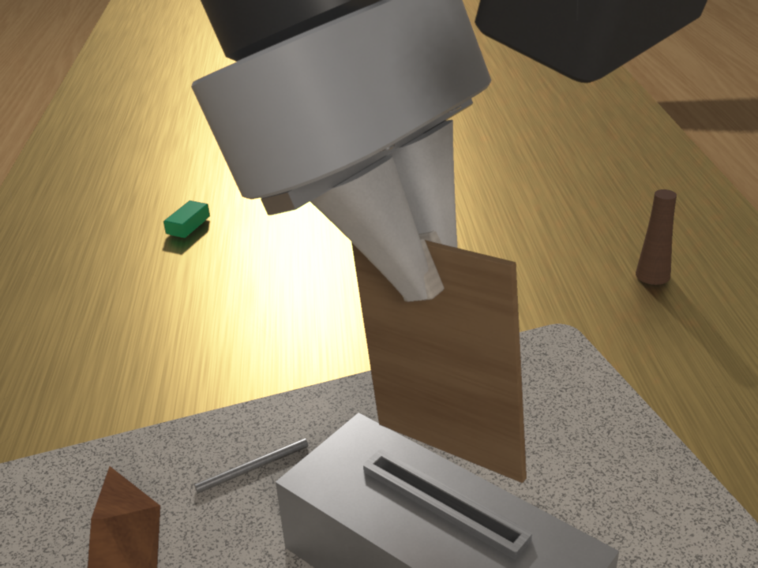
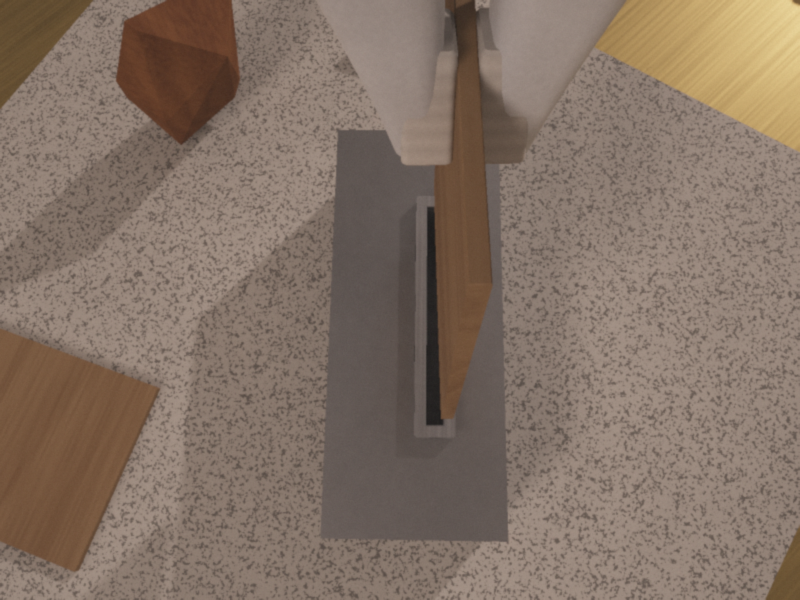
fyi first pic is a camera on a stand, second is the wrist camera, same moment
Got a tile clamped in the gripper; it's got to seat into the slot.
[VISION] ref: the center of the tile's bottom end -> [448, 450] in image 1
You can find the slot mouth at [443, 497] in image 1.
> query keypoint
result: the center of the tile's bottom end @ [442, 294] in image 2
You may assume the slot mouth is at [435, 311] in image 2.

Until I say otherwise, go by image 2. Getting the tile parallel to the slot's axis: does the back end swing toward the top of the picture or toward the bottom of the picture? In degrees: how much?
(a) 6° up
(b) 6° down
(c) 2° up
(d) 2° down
b
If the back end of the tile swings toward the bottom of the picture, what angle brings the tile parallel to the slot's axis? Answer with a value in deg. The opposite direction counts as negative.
6
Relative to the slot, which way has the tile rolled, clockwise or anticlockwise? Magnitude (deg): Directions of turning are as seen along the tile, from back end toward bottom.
anticlockwise, 2°
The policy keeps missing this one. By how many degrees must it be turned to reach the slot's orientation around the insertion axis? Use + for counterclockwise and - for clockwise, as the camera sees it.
-2°
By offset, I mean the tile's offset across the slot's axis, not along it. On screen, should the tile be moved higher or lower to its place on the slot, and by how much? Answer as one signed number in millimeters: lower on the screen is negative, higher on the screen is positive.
+1.5 mm
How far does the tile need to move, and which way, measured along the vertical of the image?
1.5 mm toward the top
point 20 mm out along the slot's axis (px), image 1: [443, 459]
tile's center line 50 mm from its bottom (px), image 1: [437, 337]
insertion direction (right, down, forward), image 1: [0.04, 0.83, 0.55]
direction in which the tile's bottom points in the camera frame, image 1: [0.12, 0.86, 0.50]
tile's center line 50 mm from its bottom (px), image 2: [453, 198]
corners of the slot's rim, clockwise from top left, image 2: [427, 205], [443, 206], [443, 425], [425, 425]
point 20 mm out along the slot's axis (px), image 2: [437, 293]
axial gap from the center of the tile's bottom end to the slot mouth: 24.3 mm
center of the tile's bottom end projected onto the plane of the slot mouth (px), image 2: [439, 316]
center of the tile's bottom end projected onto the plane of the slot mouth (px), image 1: [448, 496]
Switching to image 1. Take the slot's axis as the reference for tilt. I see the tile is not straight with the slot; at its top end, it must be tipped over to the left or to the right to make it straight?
It must be tipped to the right.
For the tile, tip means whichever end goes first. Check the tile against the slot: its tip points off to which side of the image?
Right
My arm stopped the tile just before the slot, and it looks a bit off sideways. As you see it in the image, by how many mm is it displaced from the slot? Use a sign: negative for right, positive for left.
-1.9 mm
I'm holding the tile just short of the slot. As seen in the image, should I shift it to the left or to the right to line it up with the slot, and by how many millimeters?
To the left, 1.9 mm
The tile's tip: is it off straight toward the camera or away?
Toward, by 3°.
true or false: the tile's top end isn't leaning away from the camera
false
